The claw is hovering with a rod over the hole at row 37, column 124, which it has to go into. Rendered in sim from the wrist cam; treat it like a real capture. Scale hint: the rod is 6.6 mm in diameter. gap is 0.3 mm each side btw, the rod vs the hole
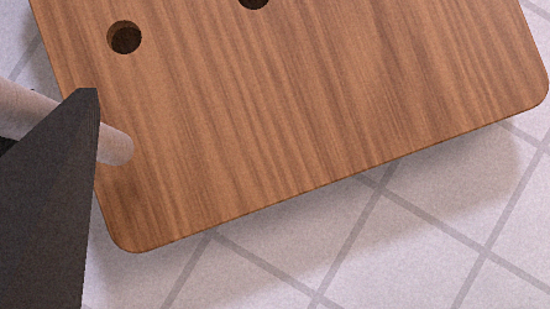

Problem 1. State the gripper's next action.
Swing the rod's rear end 4° right, pivoting on its tip. Move the rod 1 mm left and 24 mm toward the top of the picture. Then push it straight in.

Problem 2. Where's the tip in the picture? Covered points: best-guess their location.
(116, 148)

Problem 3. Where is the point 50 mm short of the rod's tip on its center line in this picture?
(23, 115)

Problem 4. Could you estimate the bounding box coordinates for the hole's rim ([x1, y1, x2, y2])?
[106, 20, 141, 54]

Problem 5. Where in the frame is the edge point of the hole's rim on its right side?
(141, 37)

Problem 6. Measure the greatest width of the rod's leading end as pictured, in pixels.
35 px

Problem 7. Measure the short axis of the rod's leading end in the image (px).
34 px

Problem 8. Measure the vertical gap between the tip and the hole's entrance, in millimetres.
11 mm

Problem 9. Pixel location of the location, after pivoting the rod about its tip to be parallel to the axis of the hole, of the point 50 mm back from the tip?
(51, 118)

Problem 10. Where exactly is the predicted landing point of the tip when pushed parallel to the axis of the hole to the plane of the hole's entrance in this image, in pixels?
(125, 152)

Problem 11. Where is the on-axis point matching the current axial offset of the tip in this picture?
(115, 25)
